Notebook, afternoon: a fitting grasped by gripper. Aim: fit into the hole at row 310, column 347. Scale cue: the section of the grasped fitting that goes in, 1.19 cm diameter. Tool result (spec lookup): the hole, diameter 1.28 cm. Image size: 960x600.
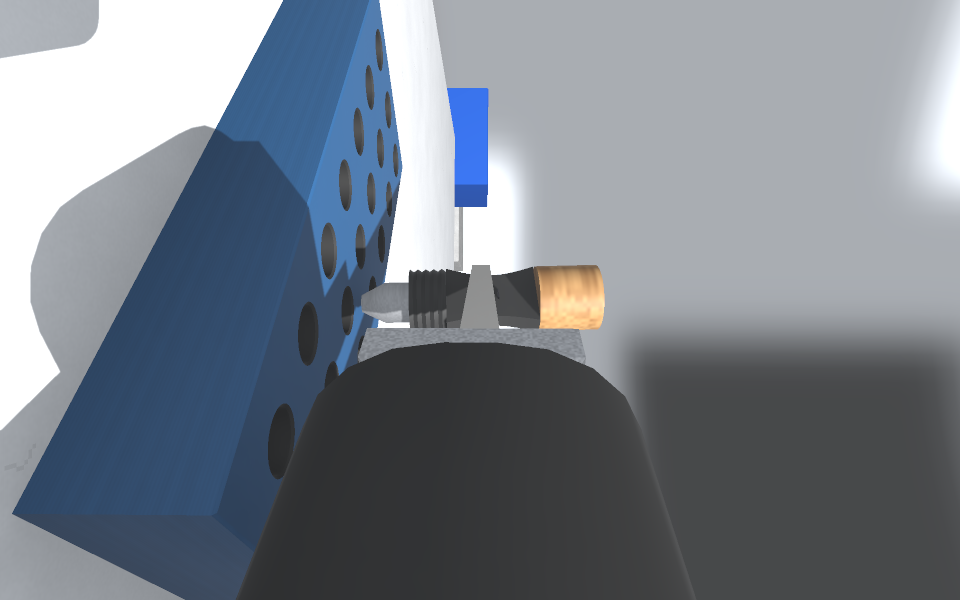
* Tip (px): [362, 303]
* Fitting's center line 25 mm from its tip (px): [447, 301]
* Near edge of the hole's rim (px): [342, 310]
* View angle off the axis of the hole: 76°
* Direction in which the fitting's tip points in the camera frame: [-1.00, 0.03, -0.05]
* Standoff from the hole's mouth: 2.1 mm
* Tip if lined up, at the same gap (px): [355, 310]
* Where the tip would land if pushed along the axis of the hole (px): [355, 303]

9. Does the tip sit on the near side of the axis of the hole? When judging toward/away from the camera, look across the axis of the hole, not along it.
No

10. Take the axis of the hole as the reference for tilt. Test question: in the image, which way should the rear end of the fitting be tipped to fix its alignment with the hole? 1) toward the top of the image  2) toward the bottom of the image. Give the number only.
2

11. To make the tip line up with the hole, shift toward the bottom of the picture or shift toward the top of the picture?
Down

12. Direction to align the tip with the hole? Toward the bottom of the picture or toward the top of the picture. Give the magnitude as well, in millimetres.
2.1 mm down
